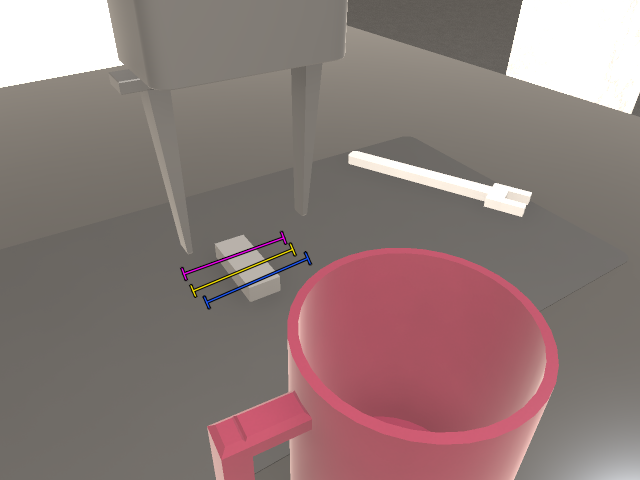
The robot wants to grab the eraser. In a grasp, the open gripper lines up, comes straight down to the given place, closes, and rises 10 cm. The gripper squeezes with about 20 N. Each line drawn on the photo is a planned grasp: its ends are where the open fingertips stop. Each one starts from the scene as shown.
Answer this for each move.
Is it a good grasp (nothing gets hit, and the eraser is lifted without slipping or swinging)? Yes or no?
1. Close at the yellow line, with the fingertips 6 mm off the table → Yes
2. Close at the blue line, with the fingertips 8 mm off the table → Yes
